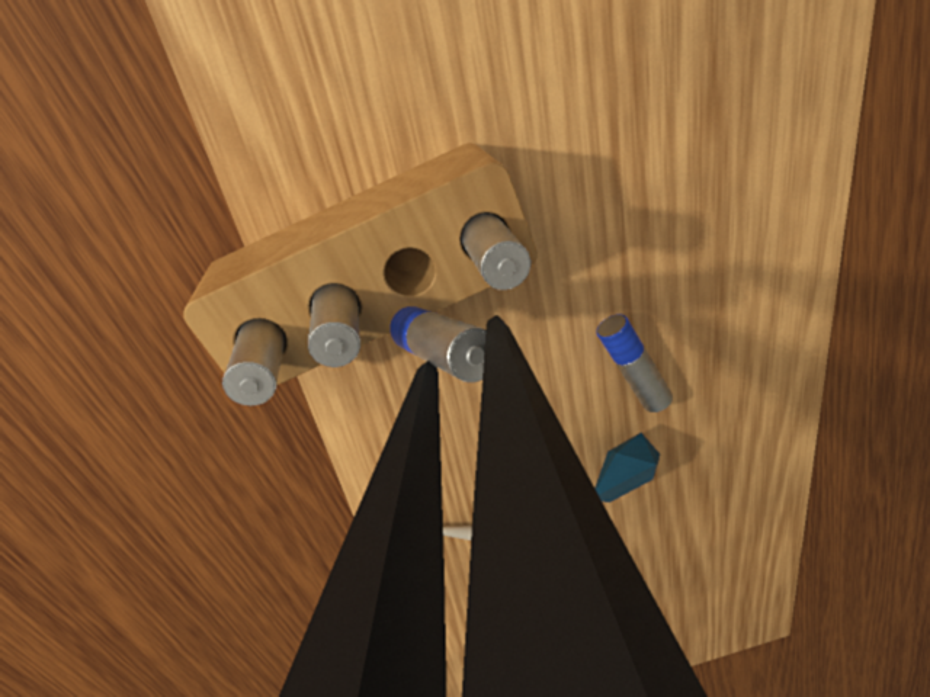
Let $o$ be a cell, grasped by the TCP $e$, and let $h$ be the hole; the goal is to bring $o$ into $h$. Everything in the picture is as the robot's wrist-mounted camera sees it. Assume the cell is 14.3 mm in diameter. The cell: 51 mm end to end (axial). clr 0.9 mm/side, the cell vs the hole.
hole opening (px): (410, 272)
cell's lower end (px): (410, 327)
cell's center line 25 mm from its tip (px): (438, 339)
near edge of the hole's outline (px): (403, 249)
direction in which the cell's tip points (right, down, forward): [-0.41, -0.17, 0.90]
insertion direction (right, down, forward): [-0.19, -0.46, 0.87]
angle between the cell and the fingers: 36°
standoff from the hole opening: 2 mm
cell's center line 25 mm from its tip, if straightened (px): (419, 364)
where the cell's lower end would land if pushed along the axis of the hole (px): (409, 324)
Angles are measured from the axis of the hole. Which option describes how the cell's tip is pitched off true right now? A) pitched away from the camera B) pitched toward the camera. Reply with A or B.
A
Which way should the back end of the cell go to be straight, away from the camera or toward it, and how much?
Away from the camera, 13 degrees.
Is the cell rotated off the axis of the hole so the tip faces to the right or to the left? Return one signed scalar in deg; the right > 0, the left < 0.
-17
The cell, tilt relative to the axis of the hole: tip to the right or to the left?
left
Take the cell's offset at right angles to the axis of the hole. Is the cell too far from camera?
Yes
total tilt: 21°
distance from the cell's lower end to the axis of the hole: 18 mm
